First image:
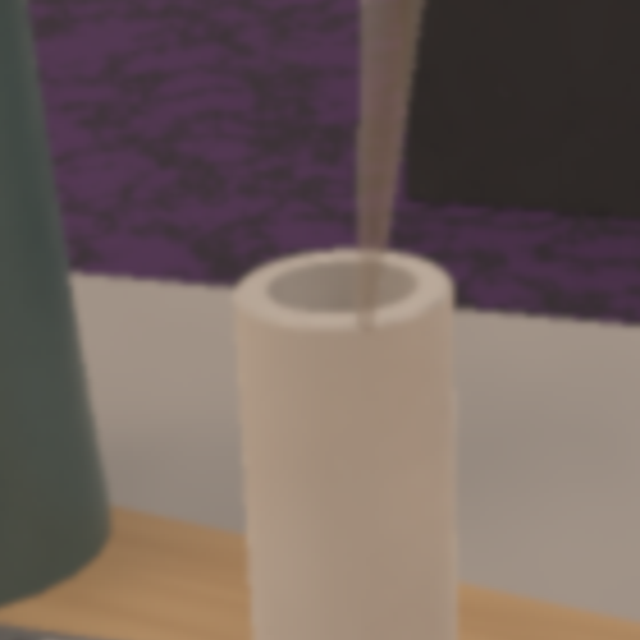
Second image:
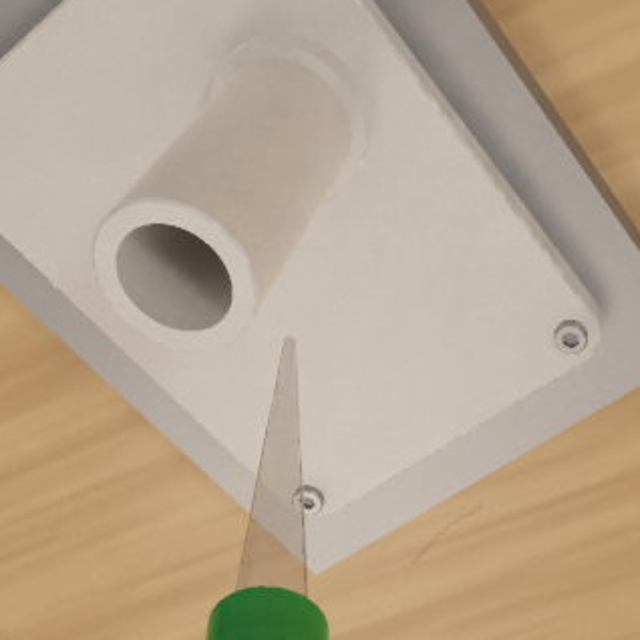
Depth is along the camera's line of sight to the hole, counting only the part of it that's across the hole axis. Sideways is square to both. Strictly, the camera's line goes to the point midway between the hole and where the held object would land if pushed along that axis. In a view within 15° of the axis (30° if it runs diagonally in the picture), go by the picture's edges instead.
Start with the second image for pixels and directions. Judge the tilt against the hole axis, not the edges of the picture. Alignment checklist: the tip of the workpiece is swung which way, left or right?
left

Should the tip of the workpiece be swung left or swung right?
It should be swung right.

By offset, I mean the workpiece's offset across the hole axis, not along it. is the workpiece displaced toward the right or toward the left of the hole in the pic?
toward the right

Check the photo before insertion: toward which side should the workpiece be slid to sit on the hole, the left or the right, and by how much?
The left, 14.2 mm

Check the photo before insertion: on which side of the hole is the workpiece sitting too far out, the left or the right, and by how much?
The right, 14.2 mm
